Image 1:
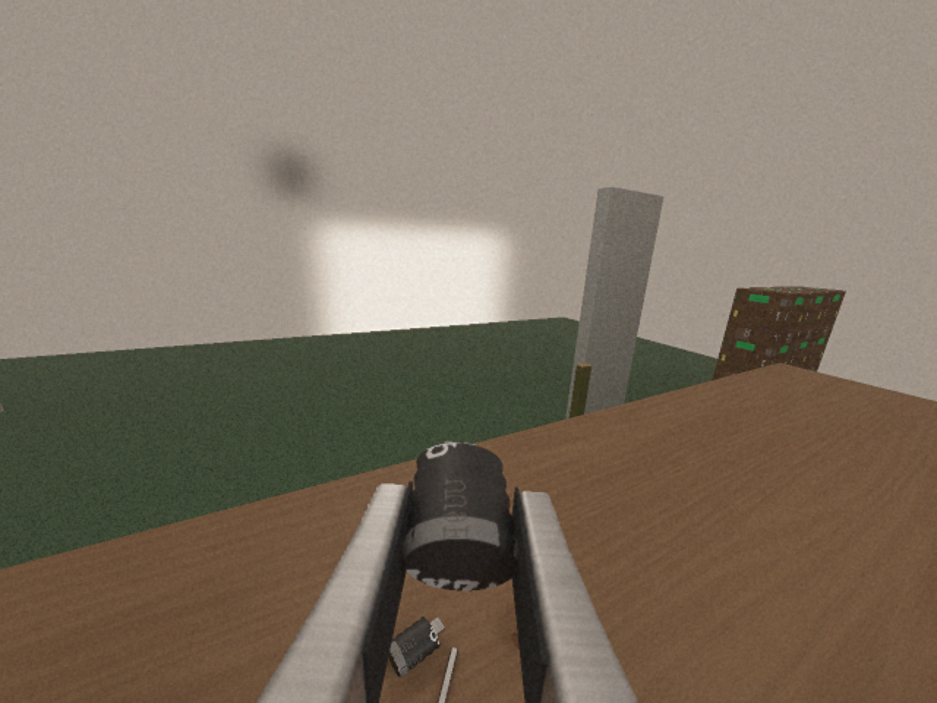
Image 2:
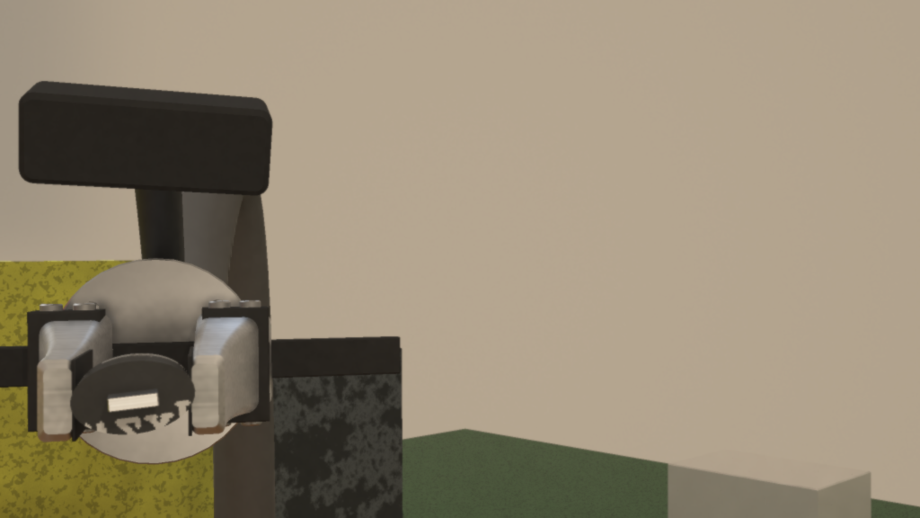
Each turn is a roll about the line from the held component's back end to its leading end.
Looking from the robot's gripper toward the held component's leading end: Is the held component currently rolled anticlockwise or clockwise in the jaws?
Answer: Clockwise
